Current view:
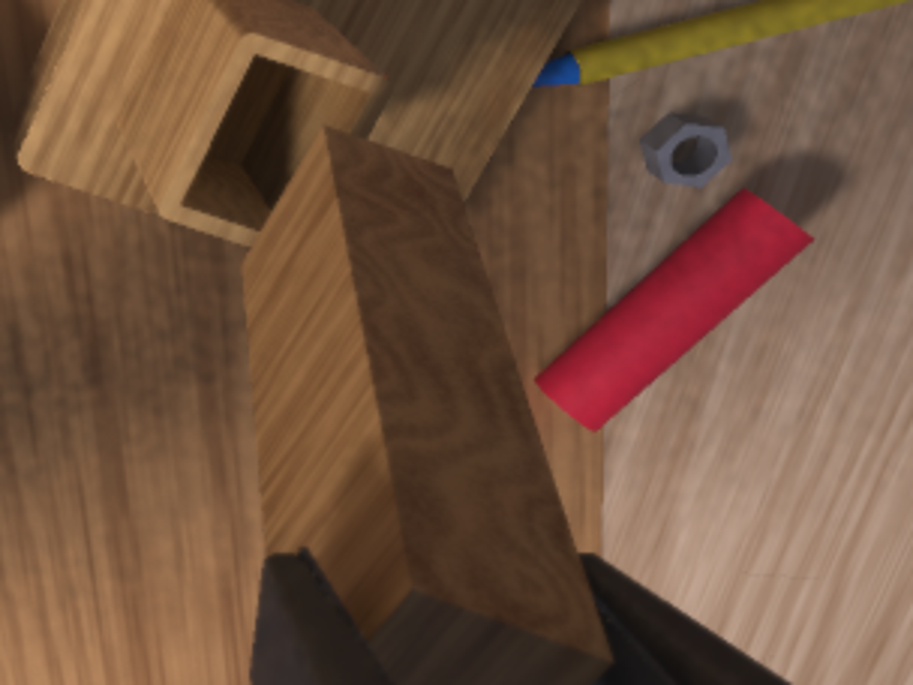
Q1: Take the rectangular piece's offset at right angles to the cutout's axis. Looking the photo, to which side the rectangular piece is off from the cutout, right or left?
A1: Right
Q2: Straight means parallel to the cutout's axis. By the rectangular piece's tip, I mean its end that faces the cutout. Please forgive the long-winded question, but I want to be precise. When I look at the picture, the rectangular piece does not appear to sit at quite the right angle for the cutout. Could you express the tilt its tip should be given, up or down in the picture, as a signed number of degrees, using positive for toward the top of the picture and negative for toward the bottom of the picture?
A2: -10°
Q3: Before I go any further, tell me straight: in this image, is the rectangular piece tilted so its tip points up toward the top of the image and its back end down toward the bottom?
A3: Yes
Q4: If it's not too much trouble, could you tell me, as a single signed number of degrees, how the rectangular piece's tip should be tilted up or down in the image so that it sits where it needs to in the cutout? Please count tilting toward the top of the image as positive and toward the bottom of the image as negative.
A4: -10°
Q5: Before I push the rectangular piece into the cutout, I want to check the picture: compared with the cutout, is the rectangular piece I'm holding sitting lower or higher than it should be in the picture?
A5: lower
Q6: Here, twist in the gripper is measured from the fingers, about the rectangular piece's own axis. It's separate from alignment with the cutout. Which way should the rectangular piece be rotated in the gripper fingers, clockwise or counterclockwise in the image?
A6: Counterclockwise
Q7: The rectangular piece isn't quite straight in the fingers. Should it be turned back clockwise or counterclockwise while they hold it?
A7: It should be turned back counterclockwise, 15 degrees.
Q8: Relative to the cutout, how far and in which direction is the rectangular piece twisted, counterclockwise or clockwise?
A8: It's twisted 2° counterclockwise.
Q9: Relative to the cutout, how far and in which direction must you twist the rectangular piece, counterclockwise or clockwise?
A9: Twist it 2° clockwise.
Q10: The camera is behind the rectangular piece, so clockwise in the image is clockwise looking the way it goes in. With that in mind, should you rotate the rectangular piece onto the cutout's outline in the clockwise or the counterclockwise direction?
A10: Rotate it in the clockwise direction.
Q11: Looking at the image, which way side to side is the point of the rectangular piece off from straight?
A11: Right
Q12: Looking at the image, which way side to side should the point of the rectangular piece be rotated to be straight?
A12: Left
